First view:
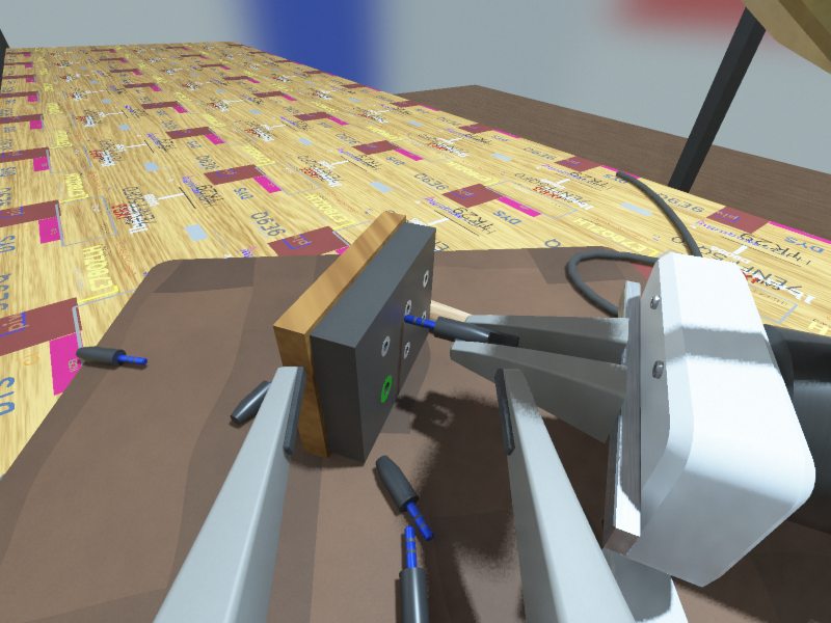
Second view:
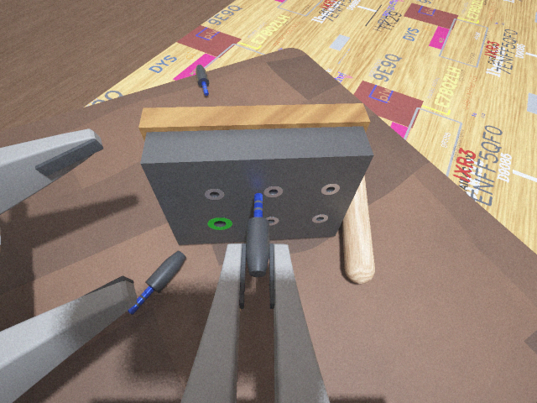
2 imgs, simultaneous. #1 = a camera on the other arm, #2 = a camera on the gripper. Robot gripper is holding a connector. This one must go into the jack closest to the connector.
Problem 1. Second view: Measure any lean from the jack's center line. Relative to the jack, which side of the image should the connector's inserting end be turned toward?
Left
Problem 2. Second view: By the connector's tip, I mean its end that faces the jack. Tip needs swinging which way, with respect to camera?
Toward the camera.
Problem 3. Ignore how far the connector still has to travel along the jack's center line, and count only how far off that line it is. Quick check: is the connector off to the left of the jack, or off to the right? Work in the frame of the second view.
It's off to the left.
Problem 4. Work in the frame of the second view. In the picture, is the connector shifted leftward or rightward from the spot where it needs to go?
It's shifted leftward.
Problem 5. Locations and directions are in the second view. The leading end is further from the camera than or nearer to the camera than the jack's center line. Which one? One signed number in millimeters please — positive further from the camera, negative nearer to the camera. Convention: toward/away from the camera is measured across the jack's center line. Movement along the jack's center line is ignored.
-0.7
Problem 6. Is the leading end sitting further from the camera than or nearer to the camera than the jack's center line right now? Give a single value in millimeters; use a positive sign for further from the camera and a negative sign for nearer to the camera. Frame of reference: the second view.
-0.7
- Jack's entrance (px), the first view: (407, 308)
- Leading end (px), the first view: (405, 318)
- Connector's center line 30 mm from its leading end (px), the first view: (476, 336)
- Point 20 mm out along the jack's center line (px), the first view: (453, 320)
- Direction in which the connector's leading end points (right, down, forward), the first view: [-0.92, -0.23, 0.33]
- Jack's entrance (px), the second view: (273, 191)
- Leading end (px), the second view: (258, 194)
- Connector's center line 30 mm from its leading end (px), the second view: (257, 261)
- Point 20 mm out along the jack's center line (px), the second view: (278, 234)
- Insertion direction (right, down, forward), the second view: [-0.08, -0.83, 0.56]
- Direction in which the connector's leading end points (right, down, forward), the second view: [-0.01, -0.79, 0.61]
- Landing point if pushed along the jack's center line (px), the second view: (258, 192)
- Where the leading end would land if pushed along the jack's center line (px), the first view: (402, 317)
